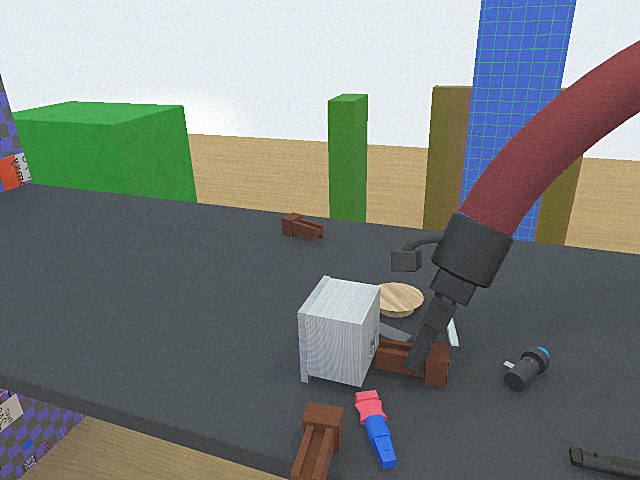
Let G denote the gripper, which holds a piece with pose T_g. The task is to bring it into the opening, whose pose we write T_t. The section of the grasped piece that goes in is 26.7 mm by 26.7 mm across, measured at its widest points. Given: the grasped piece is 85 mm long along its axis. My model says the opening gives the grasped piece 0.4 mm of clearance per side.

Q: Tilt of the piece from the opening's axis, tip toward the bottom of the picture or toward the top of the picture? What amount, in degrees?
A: down, 1 degree
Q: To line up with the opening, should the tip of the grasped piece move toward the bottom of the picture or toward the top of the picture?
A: up
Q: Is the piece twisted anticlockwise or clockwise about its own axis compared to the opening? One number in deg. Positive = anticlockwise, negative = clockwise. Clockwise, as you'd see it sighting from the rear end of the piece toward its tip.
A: +1
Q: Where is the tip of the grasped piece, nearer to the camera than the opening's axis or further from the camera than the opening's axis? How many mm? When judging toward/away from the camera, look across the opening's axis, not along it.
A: Can't tell exactly from this view: probably between 20.0 mm nearer and 7.0 mm further. A closer look or another angle would help.
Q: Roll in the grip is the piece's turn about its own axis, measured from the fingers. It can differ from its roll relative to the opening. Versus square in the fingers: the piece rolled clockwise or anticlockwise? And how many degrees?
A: anticlockwise, 22 degrees
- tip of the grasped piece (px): [378, 352]
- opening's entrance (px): [373, 343]
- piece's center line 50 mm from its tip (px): [419, 360]
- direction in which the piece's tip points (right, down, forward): [-0.95, -0.11, 0.29]
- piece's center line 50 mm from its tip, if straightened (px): [418, 361]
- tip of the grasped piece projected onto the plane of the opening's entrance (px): [372, 351]
